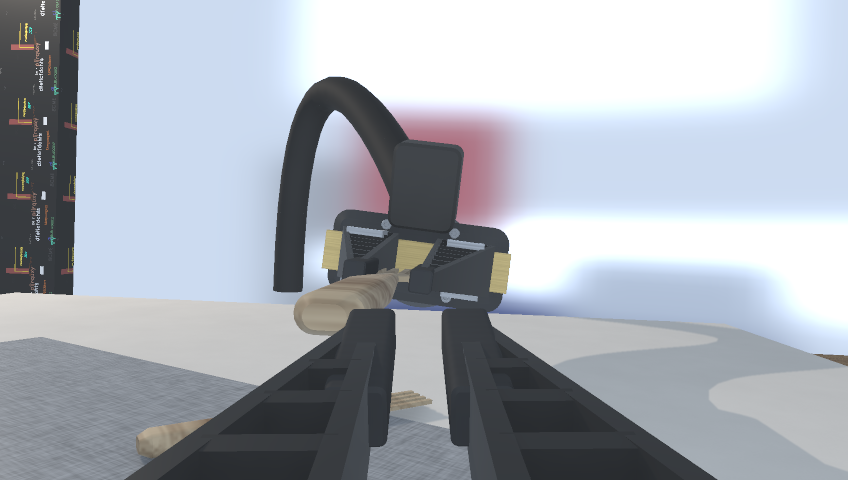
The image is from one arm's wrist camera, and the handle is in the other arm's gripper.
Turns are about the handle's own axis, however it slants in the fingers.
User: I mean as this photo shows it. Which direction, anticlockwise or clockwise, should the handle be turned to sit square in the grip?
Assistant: Clockwise
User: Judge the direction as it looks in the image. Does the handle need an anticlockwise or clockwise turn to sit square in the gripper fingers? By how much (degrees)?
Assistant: 5.1° clockwise
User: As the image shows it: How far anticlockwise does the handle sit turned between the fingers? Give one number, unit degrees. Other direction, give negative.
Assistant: 5.1
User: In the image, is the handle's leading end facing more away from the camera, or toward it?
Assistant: Toward
